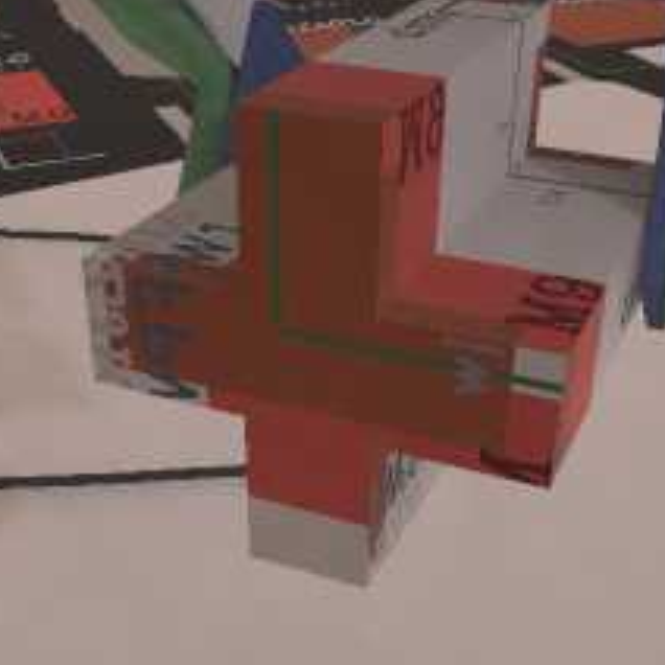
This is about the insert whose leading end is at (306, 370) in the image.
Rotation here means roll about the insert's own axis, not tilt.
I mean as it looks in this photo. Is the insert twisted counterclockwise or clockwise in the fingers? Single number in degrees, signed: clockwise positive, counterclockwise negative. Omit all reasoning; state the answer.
5

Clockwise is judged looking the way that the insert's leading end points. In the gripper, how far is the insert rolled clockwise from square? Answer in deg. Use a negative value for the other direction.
-5
